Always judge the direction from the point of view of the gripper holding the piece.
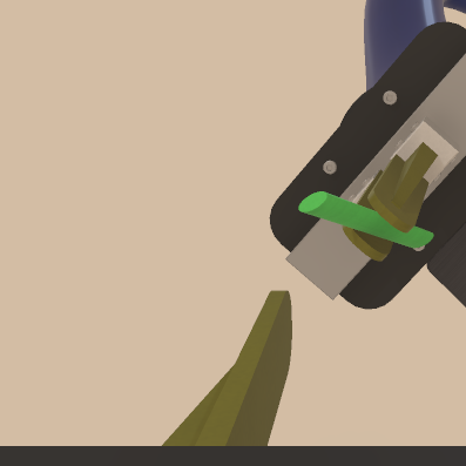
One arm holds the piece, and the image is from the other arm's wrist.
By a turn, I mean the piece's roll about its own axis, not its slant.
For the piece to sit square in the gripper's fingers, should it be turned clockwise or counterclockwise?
clockwise
